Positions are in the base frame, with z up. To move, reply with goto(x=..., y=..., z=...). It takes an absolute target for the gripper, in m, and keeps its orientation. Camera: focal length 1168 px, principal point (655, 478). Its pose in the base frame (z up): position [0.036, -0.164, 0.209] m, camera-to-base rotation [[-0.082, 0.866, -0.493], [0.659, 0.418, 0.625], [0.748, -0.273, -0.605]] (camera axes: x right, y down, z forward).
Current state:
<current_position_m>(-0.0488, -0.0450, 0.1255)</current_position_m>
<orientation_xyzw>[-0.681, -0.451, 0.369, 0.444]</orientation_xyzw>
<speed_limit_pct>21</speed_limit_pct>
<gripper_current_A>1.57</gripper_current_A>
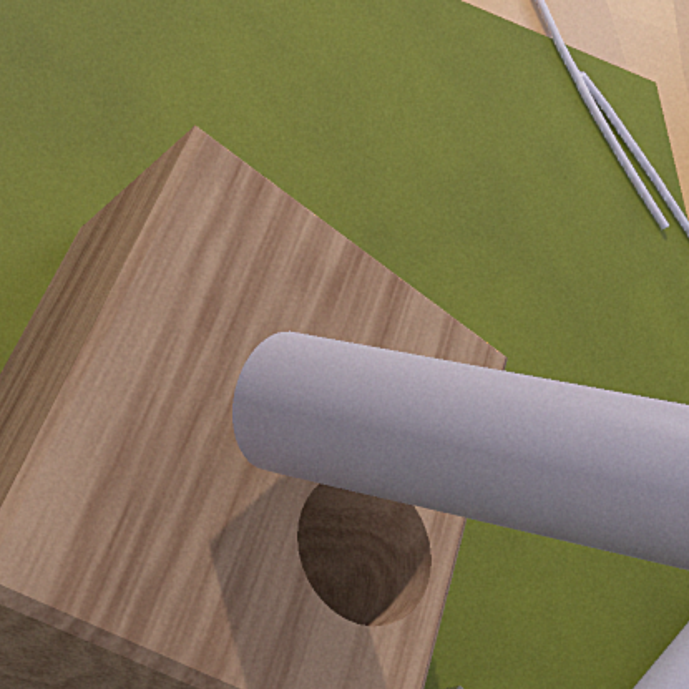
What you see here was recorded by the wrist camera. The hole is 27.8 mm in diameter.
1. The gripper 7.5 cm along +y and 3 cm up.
goto(x=-0.0488, y=0.0300, z=0.1555)
